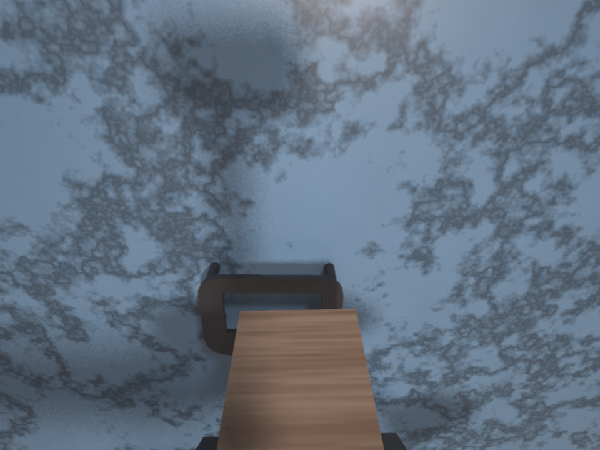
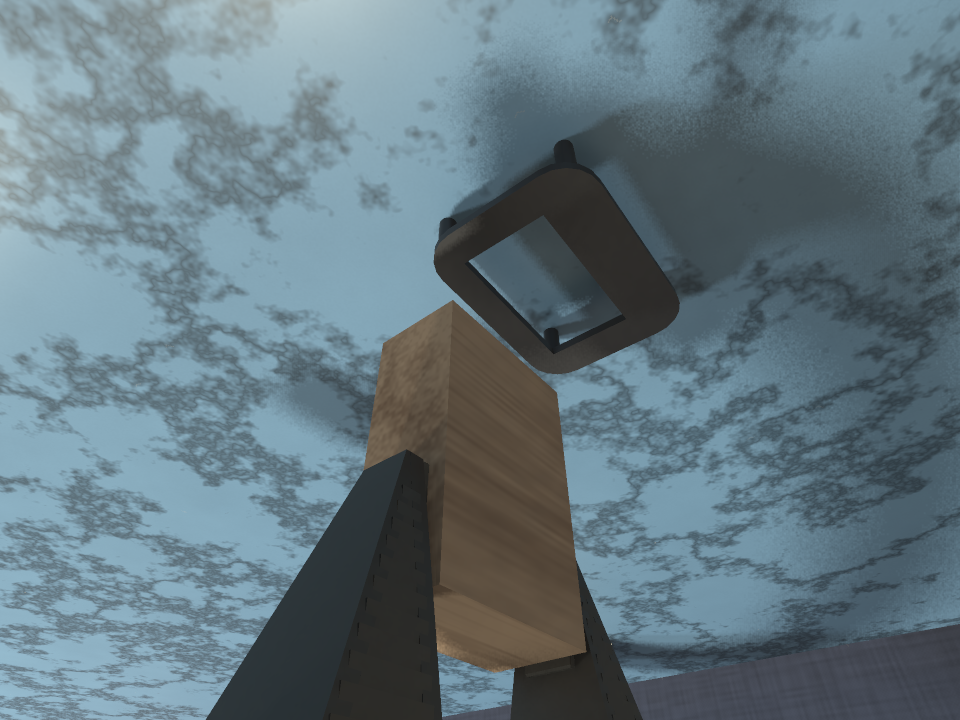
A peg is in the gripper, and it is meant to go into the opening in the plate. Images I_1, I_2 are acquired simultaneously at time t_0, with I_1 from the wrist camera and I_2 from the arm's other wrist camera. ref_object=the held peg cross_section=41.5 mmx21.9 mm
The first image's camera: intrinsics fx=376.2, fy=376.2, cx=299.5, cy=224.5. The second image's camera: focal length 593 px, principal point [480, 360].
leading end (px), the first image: [298, 331]
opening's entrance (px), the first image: [272, 314]
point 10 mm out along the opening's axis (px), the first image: [271, 330]
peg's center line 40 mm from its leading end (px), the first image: [300, 439]
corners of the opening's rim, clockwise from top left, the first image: [221, 293], [322, 293], [319, 333], [226, 333]
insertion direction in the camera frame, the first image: [-0.02, -0.52, 0.86]
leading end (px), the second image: [474, 369]
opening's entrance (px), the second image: [549, 292]
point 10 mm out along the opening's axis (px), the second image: [552, 317]
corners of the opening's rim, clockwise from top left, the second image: [464, 263], [543, 215], [626, 319], [553, 354]
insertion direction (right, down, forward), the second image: [0.00, -0.74, 0.67]
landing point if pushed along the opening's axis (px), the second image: [474, 297]
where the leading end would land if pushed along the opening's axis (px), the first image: [297, 284]

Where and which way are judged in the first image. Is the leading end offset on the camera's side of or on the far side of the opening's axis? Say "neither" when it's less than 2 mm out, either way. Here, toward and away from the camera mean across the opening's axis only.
camera's side

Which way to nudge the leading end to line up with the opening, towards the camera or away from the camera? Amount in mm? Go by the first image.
away, 17.7 mm

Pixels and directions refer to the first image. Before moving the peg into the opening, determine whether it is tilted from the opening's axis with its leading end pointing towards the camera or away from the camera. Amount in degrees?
0 degrees

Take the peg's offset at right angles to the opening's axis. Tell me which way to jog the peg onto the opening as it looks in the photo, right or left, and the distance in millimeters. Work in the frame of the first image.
Left, 10.7 millimeters

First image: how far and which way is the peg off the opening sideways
10.7 mm right

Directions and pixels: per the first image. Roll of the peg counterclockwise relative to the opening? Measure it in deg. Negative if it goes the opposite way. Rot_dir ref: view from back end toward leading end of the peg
2

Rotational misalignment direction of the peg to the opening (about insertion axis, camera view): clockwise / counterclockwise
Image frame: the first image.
counterclockwise
